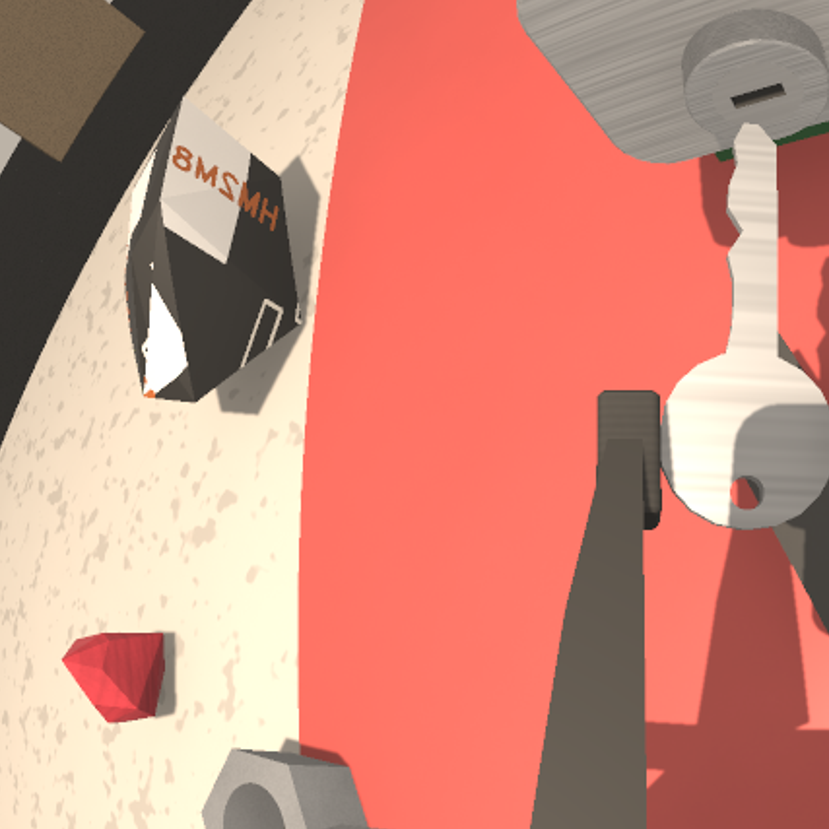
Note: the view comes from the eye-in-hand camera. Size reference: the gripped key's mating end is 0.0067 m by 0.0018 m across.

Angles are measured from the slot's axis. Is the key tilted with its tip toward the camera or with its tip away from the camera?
It's tilted 10° with its tip toward the camera.

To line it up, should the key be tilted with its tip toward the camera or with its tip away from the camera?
Tilt it 10° with its tip away from the camera.

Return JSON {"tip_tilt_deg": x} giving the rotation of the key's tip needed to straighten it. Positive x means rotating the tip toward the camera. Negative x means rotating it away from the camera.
{"tip_tilt_deg": -10}

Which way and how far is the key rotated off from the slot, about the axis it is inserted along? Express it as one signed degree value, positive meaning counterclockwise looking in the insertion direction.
-26°

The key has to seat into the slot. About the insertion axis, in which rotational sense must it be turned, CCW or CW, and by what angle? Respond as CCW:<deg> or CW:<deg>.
CCW:26

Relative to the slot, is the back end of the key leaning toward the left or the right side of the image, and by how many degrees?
Toward the left side, 6 degrees

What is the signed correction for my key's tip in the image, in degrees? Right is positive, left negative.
-6°

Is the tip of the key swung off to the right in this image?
Yes.

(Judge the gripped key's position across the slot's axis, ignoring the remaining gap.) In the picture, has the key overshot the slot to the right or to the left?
It has overshot to the left.
